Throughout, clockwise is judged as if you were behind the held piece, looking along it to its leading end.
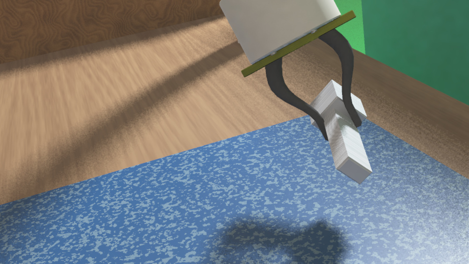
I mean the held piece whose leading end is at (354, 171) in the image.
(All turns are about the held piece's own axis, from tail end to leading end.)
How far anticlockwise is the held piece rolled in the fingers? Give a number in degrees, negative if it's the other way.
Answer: -22.5
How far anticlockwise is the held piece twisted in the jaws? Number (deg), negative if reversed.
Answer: -22.5
